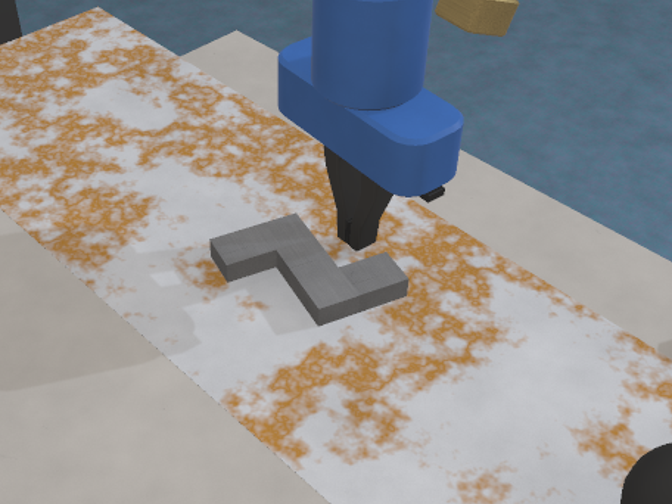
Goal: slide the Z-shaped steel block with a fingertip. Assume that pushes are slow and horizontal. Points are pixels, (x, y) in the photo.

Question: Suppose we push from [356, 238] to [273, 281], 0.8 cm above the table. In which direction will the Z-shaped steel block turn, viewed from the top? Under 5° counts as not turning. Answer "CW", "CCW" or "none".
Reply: CCW
